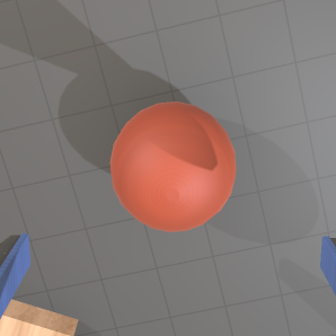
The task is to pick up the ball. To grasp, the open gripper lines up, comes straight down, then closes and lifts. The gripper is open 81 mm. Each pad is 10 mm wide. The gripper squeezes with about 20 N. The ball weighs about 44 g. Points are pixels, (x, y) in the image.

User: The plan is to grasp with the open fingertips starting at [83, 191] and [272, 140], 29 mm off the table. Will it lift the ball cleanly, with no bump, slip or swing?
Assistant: Yes.
